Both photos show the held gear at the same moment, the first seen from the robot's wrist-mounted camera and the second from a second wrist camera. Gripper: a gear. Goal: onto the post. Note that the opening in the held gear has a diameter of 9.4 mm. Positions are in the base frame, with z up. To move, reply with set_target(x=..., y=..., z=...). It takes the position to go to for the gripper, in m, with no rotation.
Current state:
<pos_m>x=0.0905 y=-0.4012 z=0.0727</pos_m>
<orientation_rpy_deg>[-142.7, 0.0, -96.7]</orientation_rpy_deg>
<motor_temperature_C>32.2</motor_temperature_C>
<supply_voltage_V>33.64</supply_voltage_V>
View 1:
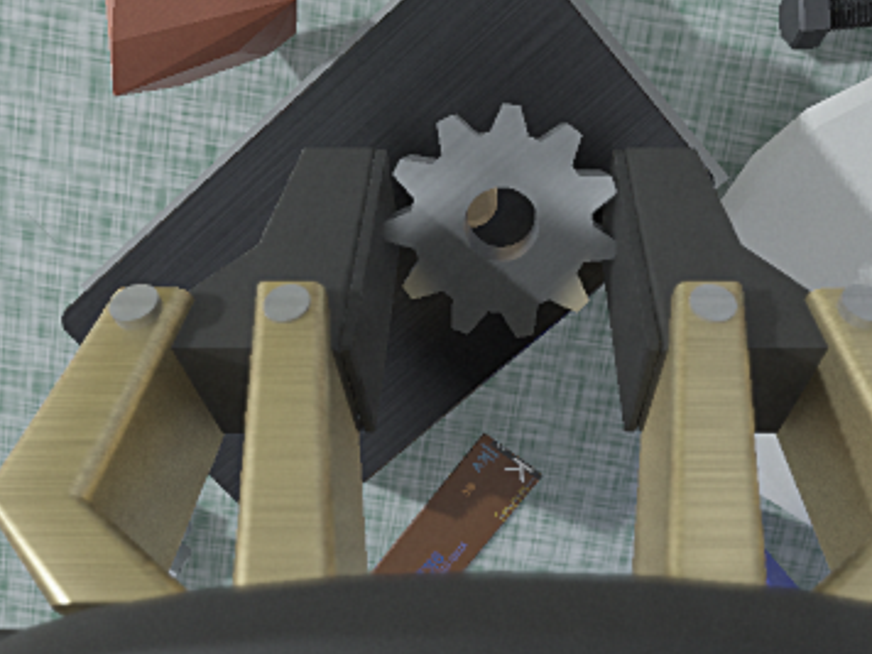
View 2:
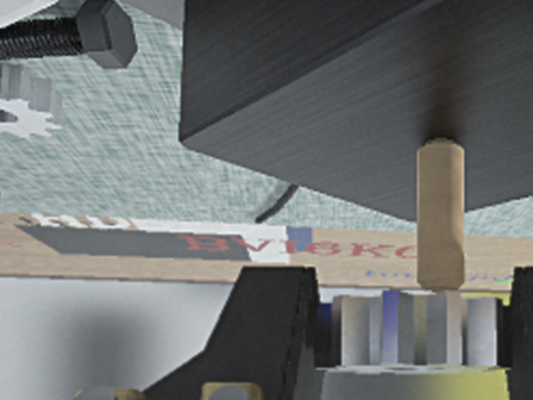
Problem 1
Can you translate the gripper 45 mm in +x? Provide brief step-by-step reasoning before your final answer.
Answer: Now at x=0.0905 y=-0.4012 z=0.0727
Move by x=0.0450 y=0.0000 z=0.0000
x: 0.0905 + 0.0450 = 0.1355
y: -0.4012 + 0.0000 = -0.4012
z: 0.0727 + 0.0000 = 0.0727
=> set_target(x=0.1355, y=-0.4012, z=0.0727)

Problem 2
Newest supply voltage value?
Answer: 33.64 V
